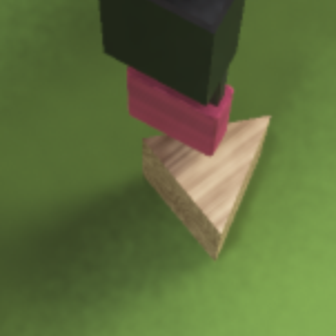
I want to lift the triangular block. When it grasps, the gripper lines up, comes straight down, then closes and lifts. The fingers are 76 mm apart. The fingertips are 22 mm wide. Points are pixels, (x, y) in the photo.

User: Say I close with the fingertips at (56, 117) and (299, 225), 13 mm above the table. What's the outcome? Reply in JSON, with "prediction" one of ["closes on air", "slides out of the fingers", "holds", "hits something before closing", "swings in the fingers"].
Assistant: {"prediction": "holds"}
